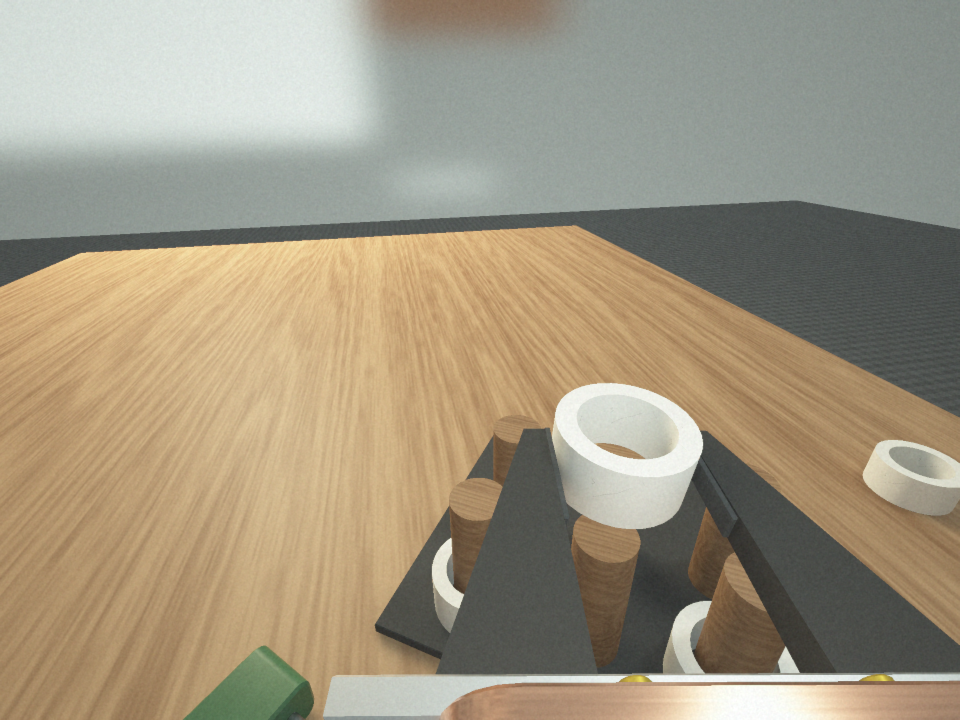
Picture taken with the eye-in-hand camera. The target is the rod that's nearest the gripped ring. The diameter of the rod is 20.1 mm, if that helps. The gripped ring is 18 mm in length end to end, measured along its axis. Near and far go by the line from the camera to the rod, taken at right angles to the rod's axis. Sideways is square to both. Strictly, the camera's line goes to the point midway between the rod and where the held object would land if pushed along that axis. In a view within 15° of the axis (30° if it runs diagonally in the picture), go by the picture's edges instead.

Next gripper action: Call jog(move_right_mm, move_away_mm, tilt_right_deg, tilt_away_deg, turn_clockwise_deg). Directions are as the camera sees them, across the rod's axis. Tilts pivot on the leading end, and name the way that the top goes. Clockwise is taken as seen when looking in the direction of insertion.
jog(0.6, 3.8, -4, 4, 0)
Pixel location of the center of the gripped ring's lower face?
(613, 474)
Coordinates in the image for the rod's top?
(606, 535)
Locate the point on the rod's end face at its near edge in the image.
(602, 561)
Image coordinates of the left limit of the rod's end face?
(573, 526)
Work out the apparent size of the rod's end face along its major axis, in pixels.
69 px
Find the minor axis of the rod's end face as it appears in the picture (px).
49 px
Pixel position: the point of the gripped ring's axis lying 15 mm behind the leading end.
(624, 433)
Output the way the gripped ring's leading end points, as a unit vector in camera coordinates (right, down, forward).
[-0.03, 0.85, 0.53]
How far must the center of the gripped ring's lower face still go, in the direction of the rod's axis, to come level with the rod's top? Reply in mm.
27.3 mm
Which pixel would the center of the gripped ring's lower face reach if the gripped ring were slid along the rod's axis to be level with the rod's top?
(602, 543)
